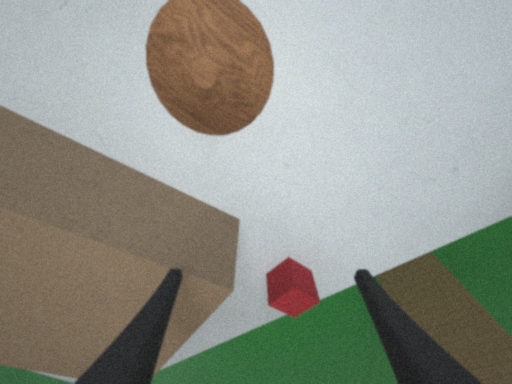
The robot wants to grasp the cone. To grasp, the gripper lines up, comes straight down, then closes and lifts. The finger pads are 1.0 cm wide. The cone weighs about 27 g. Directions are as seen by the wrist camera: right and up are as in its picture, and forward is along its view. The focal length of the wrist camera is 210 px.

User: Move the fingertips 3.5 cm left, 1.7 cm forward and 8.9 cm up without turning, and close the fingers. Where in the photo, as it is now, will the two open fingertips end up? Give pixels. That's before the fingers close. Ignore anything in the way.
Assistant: (136, 120) and (287, 122)

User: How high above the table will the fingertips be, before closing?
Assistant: 1.5 cm

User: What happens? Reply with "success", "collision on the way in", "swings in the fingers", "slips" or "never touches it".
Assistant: never touches it

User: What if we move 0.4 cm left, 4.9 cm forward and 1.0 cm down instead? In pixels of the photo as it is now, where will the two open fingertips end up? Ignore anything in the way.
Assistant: (199, 262) and (320, 262)
